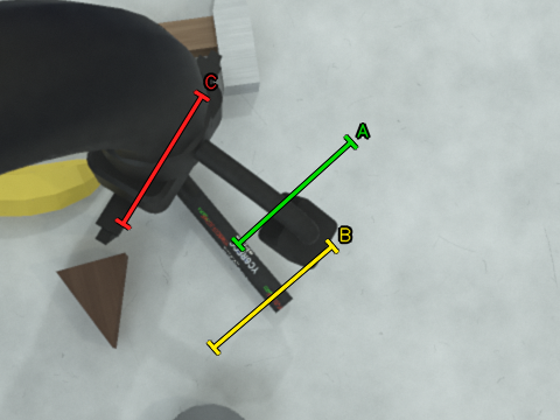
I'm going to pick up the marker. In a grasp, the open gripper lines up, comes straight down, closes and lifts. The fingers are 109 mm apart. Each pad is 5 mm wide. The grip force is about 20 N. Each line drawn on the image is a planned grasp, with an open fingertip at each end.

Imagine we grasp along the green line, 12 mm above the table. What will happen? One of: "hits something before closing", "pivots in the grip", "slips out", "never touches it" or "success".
hits something before closing
